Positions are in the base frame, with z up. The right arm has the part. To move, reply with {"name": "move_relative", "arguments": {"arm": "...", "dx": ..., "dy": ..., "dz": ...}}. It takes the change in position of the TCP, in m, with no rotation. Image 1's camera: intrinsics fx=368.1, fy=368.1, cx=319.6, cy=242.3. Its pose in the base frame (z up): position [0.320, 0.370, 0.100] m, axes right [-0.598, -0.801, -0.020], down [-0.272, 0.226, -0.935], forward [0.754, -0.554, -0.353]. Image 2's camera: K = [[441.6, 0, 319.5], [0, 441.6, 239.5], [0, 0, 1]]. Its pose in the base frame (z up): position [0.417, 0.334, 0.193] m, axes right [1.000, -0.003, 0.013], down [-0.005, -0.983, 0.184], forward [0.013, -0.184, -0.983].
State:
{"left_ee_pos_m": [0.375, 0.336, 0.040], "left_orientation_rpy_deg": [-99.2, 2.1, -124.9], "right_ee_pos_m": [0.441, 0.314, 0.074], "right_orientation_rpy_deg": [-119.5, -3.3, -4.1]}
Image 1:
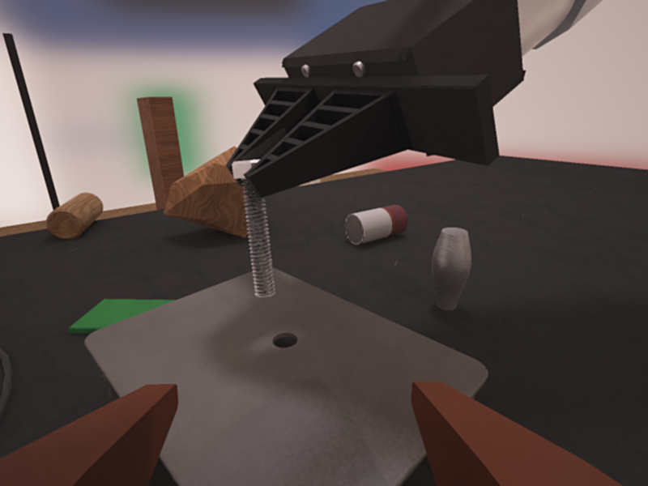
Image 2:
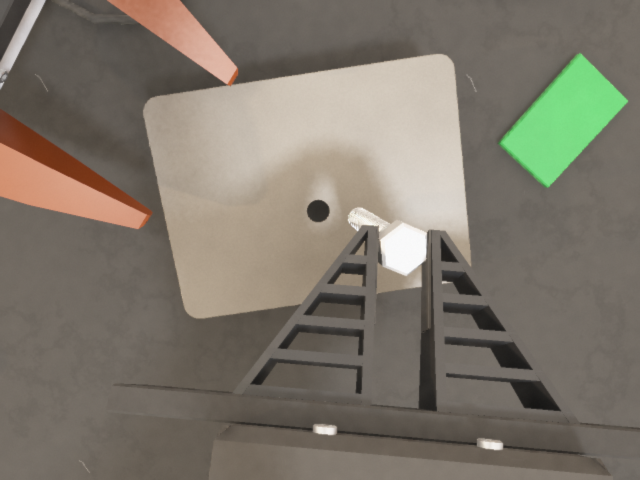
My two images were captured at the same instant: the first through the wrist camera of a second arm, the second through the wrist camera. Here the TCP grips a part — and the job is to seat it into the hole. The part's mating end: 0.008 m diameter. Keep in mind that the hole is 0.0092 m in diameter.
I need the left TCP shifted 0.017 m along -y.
{"name": "move_relative", "arguments": {"arm": "left", "dx": 0.000, "dy": -0.017, "dz": 0.000}}
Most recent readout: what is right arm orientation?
[-119.5, -3.3, -4.1]
